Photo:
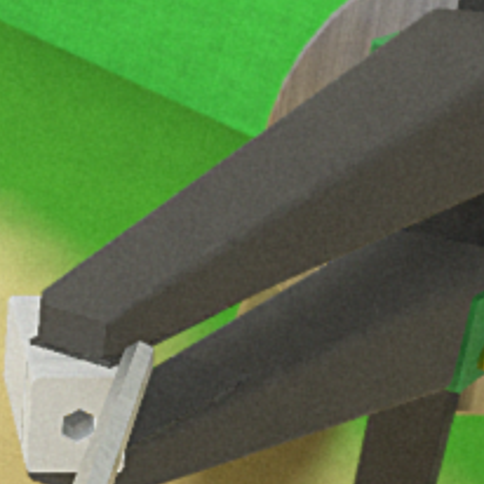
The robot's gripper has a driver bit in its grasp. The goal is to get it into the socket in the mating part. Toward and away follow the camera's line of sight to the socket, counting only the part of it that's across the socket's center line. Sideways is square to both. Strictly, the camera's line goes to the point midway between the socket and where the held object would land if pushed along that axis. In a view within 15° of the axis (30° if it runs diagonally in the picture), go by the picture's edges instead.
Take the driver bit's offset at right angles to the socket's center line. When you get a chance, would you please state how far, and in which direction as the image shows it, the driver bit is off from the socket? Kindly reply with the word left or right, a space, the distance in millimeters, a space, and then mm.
right 9.2 mm
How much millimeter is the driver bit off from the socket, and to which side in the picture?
9.2 mm to the right
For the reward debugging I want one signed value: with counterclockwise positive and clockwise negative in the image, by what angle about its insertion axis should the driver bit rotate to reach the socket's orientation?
-7.5°
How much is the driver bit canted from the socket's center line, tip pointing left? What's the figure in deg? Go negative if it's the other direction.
-17.0
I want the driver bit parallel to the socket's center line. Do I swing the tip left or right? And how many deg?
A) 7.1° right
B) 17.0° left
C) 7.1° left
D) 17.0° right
B
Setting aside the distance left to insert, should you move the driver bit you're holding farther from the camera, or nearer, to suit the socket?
Farther
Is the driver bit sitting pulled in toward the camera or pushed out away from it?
Pulled in toward the camera, 5.4 mm.
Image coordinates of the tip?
(139, 355)
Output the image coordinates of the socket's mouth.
(78, 426)
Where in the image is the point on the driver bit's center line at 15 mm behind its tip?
(119, 412)
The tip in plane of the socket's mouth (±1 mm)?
Yes
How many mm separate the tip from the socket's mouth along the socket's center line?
0.6 mm
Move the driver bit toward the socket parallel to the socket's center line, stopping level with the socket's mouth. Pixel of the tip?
(139, 353)
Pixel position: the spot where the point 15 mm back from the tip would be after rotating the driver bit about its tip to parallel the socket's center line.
(167, 410)
